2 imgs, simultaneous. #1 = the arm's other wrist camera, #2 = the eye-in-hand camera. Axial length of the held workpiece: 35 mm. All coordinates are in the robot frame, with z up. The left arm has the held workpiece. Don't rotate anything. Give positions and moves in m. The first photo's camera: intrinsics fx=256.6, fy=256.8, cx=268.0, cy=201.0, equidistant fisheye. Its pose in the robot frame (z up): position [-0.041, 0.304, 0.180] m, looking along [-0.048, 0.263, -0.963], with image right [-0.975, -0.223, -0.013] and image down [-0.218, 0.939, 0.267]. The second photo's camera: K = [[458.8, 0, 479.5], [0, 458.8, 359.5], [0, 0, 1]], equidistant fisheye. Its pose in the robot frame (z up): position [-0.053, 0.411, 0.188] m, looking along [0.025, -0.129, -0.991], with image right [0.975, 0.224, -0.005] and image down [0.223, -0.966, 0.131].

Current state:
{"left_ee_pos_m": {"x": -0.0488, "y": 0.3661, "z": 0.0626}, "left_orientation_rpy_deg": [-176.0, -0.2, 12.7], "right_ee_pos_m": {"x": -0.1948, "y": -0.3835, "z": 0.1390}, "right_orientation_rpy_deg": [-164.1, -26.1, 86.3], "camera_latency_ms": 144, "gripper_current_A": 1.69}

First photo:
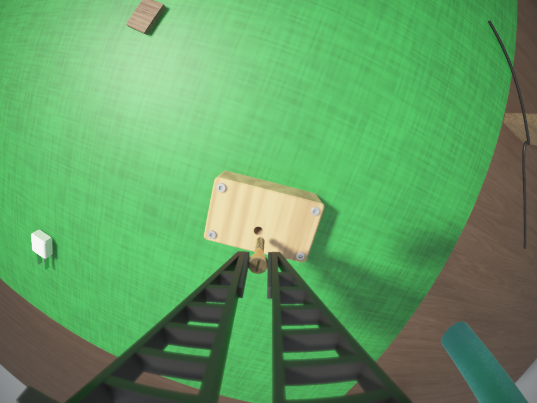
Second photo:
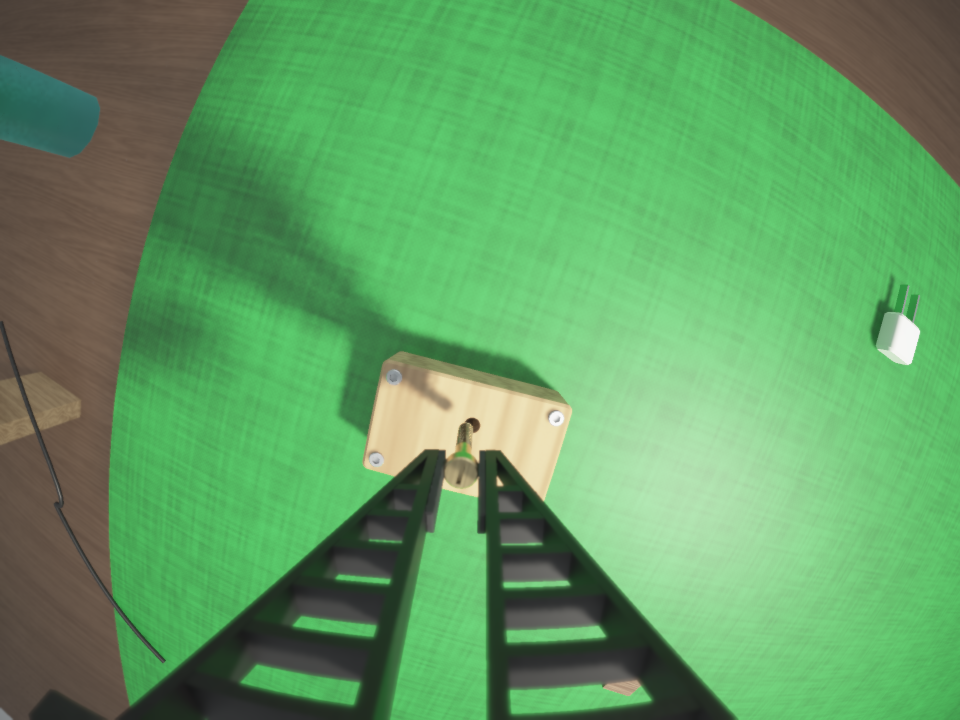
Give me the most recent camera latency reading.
144 ms
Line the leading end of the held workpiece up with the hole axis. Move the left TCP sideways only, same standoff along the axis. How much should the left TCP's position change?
{"x": 0.0023, "y": -0.0014, "z": 0.0000}
